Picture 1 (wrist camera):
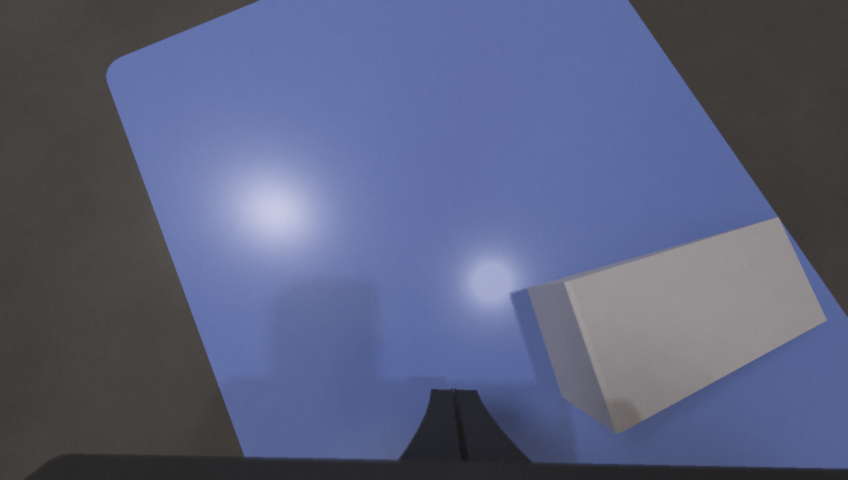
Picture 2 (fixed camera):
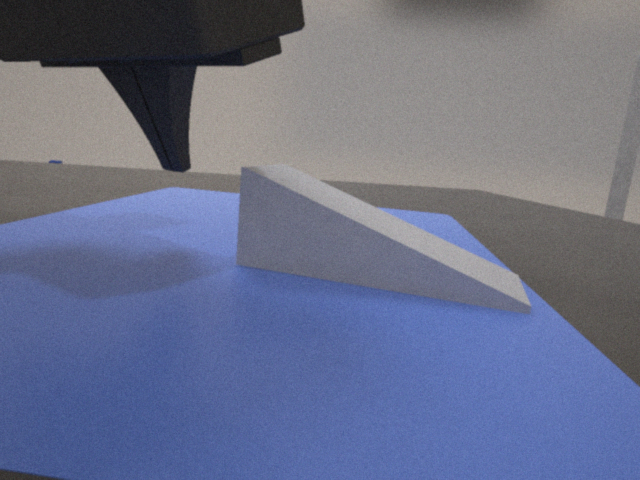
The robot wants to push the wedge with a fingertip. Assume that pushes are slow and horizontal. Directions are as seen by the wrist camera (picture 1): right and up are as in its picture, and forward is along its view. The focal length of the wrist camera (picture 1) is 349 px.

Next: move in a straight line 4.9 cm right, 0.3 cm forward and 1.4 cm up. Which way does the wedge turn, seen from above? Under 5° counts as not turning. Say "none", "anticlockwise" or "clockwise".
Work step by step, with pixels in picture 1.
The push goes from (453, 395) to (602, 348).
In picture 1, it goes mostly right.
The center of mass is at (656, 315). Projected to the push's height, it's at (697, 317).
The push's line passes through the center of mass.
Pushing right, through the center of mass, slides it with almost no turn.
Answer: none
